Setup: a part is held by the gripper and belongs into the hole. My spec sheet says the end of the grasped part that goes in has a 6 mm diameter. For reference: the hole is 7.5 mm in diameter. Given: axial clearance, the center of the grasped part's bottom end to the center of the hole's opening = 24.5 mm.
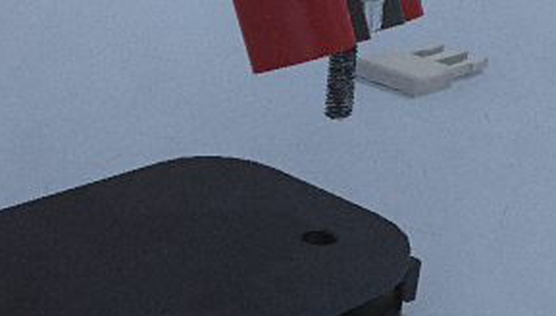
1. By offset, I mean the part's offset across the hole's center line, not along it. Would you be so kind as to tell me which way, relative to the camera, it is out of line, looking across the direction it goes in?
Away from the camera

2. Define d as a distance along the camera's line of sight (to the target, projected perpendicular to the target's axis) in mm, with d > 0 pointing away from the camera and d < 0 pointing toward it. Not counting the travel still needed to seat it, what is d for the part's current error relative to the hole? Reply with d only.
7.3
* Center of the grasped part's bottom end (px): (338, 115)
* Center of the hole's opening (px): (318, 236)
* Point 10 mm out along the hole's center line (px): (323, 193)
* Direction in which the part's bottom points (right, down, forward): [-0.02, 0.87, 0.49]
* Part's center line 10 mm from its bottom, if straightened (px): (343, 68)
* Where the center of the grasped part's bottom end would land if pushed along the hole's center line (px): (326, 222)
